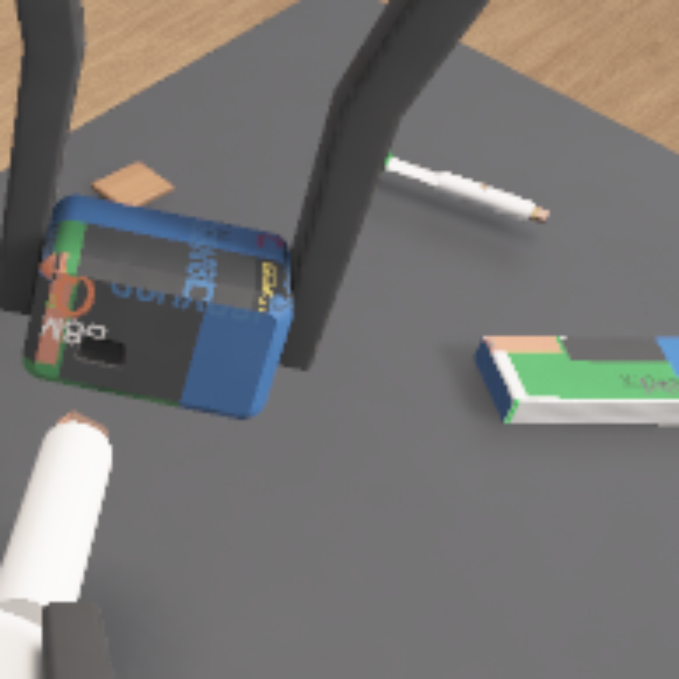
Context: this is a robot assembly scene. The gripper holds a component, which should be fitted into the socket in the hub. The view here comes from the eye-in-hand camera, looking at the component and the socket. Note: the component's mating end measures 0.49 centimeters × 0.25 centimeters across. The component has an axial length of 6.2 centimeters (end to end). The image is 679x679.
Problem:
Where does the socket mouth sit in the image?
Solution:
(101, 351)

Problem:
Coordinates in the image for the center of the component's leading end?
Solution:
(83, 428)

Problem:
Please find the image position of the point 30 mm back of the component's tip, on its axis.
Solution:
(32, 604)

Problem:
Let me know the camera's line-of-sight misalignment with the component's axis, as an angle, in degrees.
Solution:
28.7°

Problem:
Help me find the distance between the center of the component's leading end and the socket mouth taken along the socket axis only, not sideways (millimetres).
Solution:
22.7 mm

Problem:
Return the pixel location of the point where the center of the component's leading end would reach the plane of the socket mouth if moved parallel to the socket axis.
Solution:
(102, 314)

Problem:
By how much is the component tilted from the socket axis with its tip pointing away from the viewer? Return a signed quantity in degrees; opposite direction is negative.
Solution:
4.0

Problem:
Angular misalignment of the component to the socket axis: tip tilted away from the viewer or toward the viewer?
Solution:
Away

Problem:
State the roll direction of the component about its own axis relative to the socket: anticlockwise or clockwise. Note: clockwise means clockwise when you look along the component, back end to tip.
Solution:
Clockwise

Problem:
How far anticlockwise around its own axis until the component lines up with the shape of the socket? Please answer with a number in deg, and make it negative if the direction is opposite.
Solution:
15.9

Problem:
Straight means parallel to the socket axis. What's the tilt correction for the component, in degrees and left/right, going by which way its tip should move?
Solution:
3.4° left

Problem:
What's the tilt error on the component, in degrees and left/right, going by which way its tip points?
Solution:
3.4° right

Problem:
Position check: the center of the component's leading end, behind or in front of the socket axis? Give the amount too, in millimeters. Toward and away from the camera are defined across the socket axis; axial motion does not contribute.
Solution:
In front, 4.5 mm

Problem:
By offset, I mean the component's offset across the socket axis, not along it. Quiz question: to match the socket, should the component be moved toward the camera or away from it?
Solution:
Away from it
